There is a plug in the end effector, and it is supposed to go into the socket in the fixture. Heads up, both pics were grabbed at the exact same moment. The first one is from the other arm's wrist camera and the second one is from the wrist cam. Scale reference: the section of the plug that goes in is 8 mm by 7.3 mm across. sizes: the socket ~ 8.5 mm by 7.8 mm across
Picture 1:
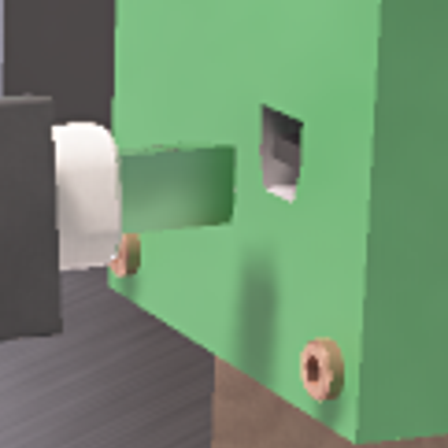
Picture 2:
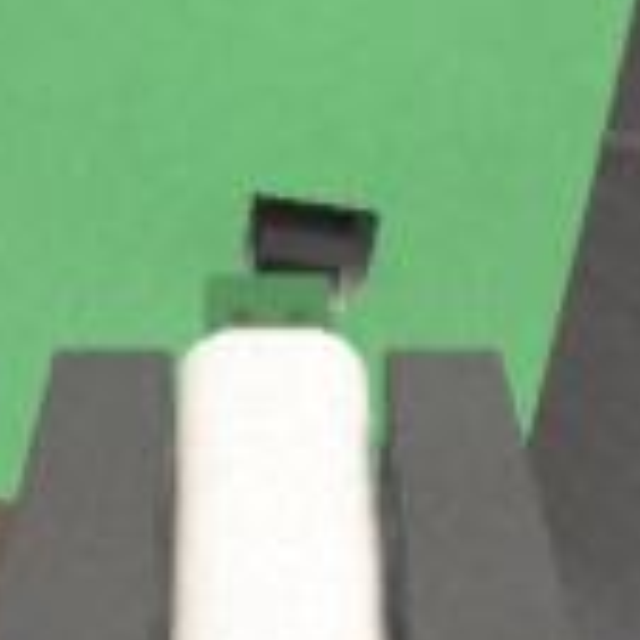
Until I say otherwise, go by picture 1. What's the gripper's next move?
Roll the plug 9 degrees clockwise, as seen from its back end. Move the plug 2 mm toward the top of the picture and 3 mm nearer to the camera. Then slide it straight in.
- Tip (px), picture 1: (217, 182)
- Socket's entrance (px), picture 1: (280, 154)
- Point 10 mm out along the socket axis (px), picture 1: (179, 163)
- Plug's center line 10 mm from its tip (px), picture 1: (118, 192)
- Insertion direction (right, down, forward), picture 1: [0.98, -0.11, 0.18]
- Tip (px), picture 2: (267, 322)
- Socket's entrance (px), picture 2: (307, 254)
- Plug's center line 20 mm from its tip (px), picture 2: (273, 489)
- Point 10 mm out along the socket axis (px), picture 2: (308, 327)
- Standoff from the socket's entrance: 5 mm
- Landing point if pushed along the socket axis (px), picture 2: (267, 285)
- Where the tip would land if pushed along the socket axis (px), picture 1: (268, 178)
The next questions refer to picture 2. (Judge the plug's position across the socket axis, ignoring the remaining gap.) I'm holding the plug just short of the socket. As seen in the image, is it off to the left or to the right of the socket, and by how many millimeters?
To the left, 3 mm
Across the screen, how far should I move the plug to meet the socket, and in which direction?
3 mm to the right
